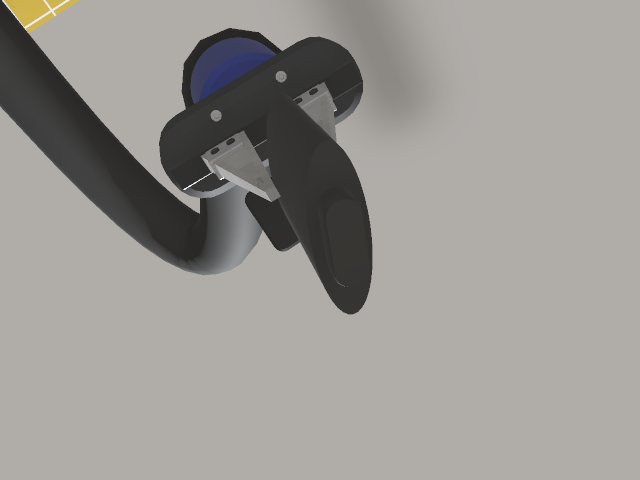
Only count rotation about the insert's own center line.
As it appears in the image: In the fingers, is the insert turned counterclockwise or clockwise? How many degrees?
19° clockwise

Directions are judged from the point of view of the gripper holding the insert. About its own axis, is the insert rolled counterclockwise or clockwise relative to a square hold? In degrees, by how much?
19° counterclockwise

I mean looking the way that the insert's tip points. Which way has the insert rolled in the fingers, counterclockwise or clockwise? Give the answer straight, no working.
Counterclockwise
